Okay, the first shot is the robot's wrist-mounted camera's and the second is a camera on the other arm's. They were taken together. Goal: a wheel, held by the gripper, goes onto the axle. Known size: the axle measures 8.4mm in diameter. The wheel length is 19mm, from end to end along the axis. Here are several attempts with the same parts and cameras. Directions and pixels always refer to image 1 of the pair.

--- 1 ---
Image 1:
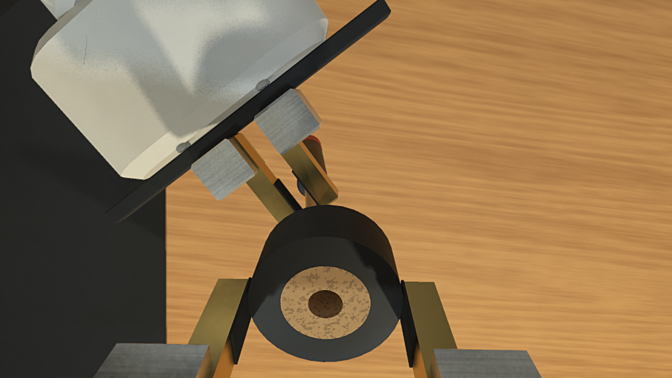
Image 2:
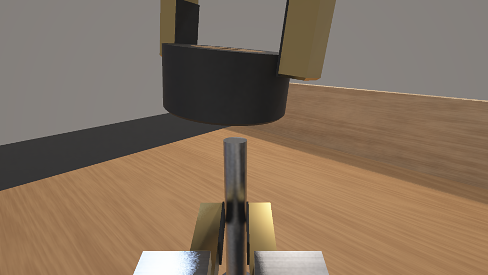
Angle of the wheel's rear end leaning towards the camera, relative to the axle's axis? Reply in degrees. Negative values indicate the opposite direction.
1

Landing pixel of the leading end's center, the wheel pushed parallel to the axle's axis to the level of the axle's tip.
(325, 243)

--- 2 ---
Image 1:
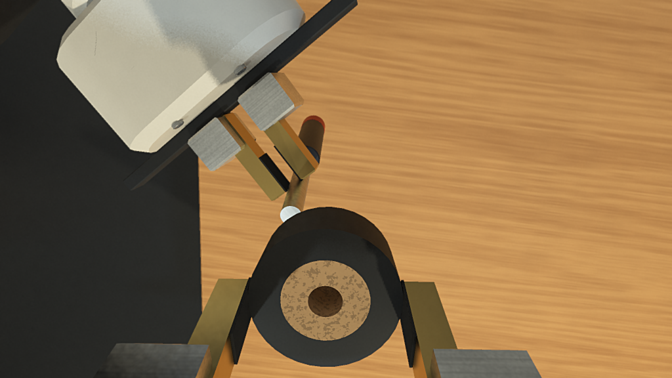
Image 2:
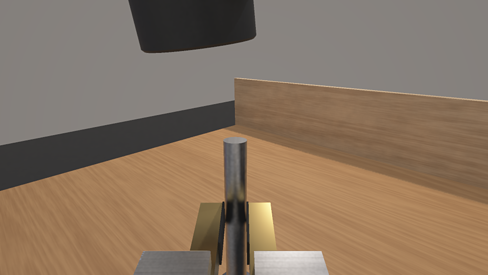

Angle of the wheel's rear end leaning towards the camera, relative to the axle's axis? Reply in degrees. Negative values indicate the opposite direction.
10

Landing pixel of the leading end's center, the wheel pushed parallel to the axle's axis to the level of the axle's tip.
(330, 216)
